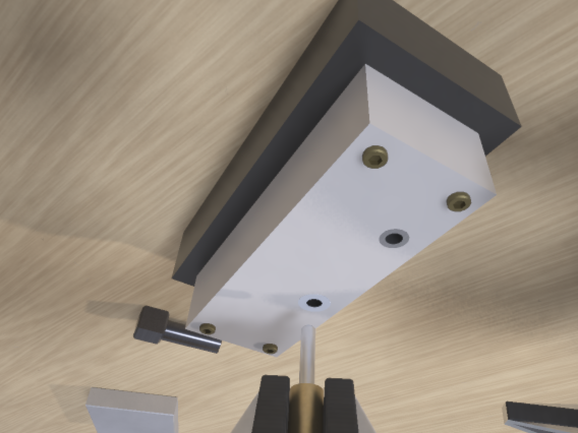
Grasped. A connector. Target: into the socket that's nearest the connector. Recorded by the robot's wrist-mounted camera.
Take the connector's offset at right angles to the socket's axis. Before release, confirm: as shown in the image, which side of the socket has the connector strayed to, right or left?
Left
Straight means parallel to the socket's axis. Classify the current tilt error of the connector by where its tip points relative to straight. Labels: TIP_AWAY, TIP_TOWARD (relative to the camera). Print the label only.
TIP_AWAY
